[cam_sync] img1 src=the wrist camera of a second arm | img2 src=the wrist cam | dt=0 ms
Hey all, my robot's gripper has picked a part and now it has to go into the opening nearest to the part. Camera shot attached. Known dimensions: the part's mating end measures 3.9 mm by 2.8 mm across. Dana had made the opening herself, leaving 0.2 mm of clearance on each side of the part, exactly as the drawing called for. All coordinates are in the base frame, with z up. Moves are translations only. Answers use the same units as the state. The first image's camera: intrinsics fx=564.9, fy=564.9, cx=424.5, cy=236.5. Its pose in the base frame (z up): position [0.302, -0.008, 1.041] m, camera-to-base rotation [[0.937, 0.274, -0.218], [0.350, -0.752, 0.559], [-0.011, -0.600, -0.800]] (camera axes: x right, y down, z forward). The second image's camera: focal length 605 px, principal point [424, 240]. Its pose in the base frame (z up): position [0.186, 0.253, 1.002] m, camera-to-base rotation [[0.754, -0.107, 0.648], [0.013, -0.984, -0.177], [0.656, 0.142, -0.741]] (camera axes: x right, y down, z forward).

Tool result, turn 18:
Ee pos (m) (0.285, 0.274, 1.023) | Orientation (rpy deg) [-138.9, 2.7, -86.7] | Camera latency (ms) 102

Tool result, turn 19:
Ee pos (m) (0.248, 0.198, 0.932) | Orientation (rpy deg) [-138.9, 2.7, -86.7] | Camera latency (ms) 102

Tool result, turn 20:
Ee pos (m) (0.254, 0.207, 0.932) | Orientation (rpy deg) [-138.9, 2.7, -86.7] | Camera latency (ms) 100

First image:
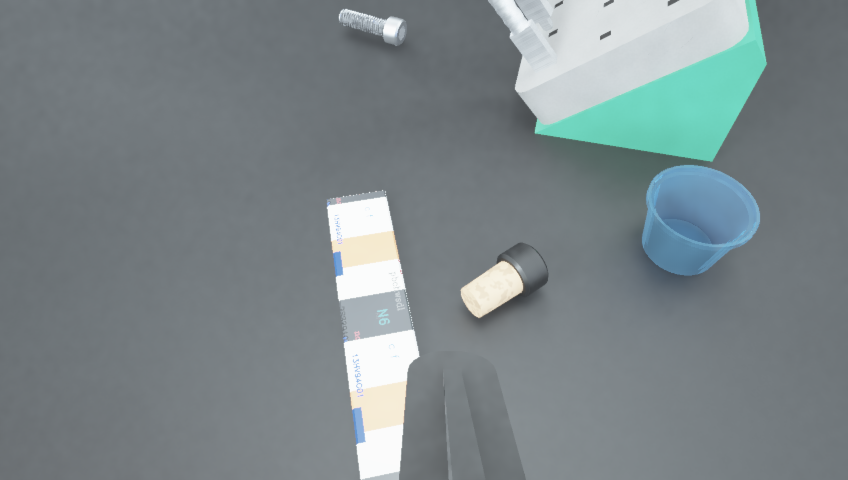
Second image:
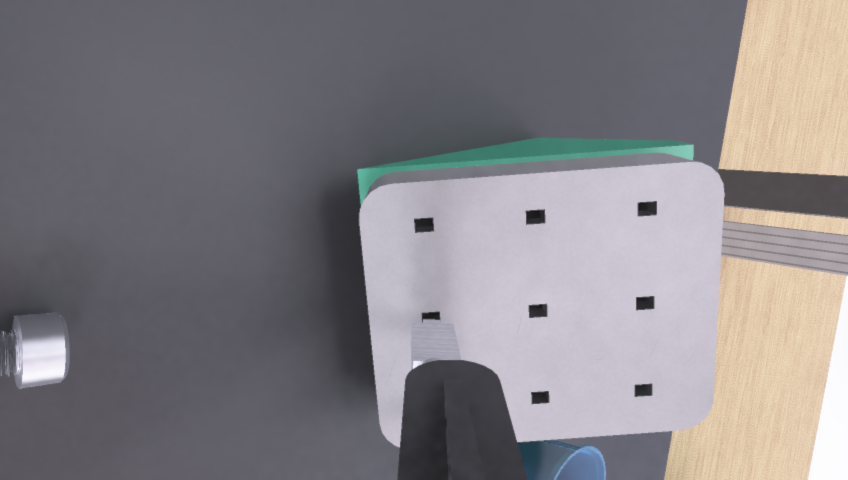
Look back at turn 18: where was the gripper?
(0.285, 0.274, 1.023)
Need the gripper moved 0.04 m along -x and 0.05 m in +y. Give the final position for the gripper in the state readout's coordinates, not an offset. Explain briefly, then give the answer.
Now at (0.254, 0.207, 0.932)
Move by (-0.040, 0.050, 0.000)
x: 0.254 - 0.040 = 0.214
y: 0.207 + 0.050 = 0.257
z: 0.932 + 0.000 = 0.932
Answer: (0.214, 0.257, 0.932)
